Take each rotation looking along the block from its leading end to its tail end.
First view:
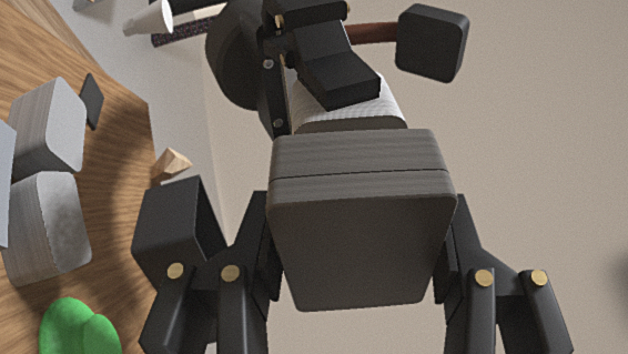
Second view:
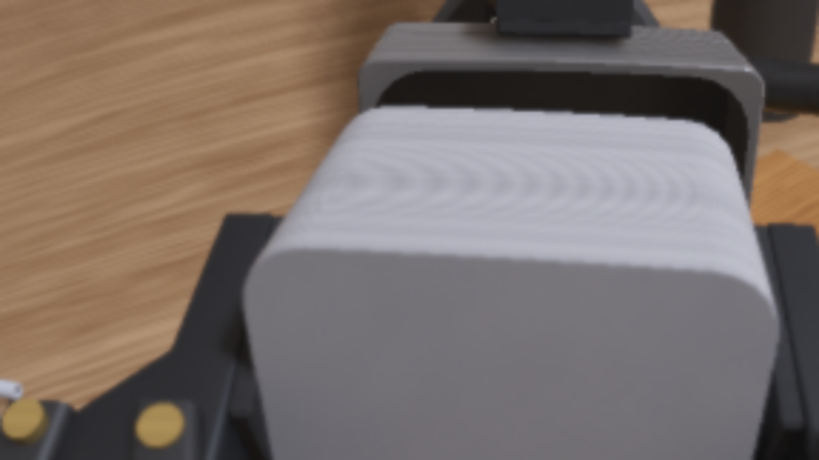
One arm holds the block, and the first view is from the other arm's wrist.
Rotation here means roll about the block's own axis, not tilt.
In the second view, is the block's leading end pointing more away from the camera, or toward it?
away
